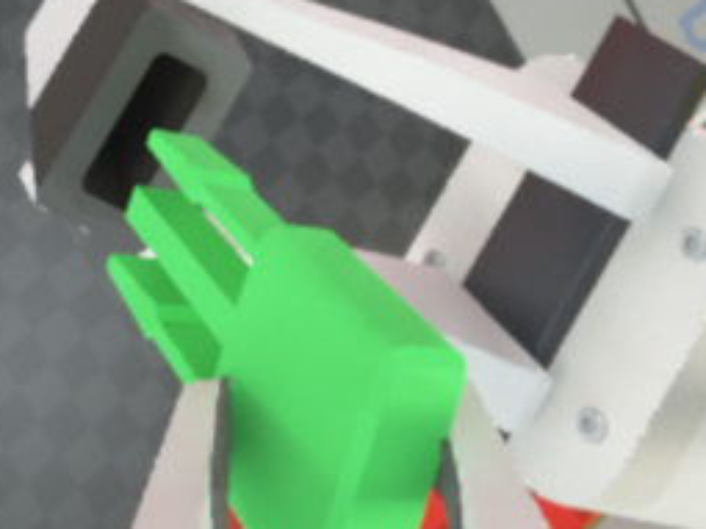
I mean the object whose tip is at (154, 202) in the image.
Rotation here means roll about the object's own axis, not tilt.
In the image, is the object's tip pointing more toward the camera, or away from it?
Away
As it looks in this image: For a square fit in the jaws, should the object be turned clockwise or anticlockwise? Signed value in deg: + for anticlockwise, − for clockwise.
26
